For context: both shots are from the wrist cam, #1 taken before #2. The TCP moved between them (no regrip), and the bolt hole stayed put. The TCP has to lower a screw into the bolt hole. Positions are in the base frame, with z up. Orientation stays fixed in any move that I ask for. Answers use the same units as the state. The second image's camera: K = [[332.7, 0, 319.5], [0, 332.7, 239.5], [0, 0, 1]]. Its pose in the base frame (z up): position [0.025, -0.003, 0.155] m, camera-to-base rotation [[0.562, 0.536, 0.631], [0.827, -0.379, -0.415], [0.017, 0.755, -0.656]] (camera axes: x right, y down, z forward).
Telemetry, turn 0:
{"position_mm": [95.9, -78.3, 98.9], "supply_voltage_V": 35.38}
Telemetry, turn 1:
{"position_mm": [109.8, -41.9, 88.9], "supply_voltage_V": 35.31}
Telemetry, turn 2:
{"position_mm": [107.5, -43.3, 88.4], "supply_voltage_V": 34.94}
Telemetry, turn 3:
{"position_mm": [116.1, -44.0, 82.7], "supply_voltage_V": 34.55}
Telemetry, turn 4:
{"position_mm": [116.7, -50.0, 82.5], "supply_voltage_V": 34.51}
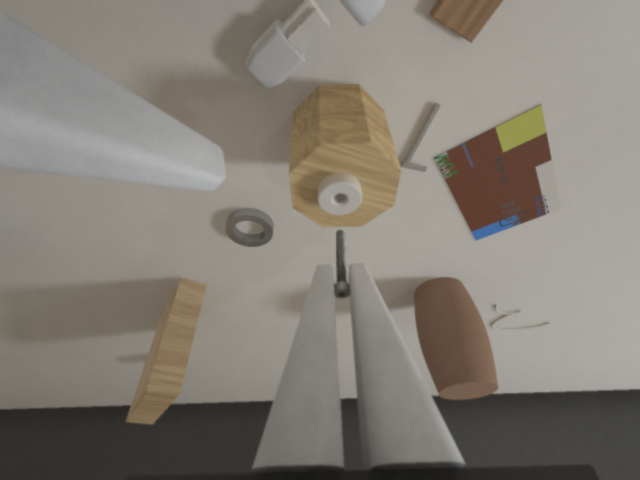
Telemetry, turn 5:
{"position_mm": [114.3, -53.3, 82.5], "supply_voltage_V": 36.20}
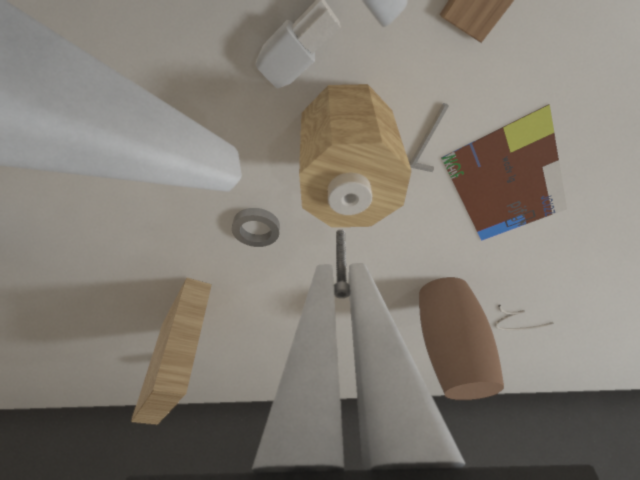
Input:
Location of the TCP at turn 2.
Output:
[107.5, -43.3, 88.4]
